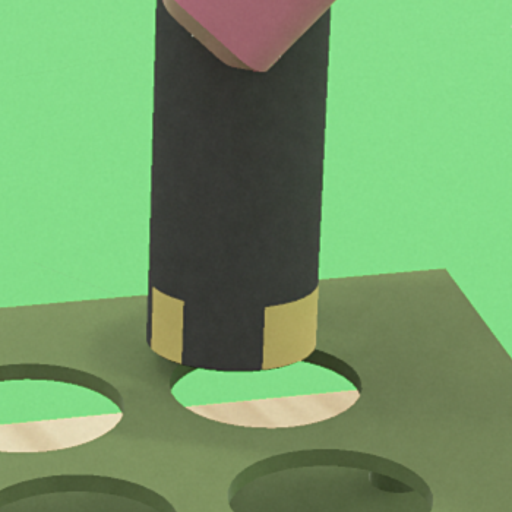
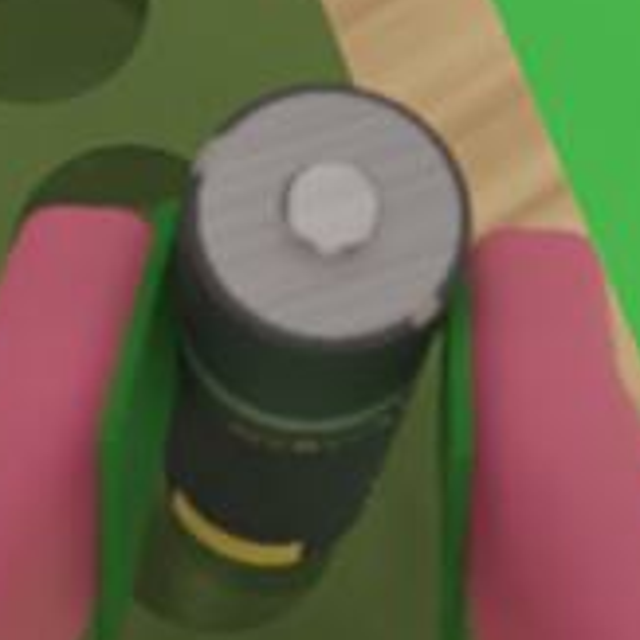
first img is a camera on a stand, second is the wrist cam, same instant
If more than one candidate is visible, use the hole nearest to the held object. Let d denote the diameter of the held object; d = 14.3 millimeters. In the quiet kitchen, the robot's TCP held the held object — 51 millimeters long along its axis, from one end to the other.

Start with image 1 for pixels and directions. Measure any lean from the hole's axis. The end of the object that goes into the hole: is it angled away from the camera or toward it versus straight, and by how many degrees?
Toward the camera, 5.0°
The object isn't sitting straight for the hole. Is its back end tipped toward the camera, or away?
Away
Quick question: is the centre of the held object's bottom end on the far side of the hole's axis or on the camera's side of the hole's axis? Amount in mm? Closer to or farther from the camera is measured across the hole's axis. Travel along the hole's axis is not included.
3.6 mm to the far side
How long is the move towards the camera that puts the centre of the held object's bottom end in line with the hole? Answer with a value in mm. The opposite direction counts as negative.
3.6
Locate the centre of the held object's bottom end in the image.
(230, 344)
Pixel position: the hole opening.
(265, 383)
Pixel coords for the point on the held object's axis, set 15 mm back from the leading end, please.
(237, 175)
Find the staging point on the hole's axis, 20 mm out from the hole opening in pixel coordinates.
(270, 162)
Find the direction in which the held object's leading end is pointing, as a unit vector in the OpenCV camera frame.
[-0.04, 0.94, 0.34]
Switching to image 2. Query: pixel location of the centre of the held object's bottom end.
(269, 461)
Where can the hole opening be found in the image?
(221, 516)
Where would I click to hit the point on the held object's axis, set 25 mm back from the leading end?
(295, 356)
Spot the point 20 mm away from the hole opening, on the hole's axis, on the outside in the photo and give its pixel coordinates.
(205, 437)
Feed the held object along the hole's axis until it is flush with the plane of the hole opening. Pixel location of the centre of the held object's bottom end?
(270, 468)
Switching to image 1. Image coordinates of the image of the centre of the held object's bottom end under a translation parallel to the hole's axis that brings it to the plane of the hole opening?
(230, 363)
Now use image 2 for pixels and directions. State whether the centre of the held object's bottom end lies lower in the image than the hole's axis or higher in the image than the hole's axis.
higher
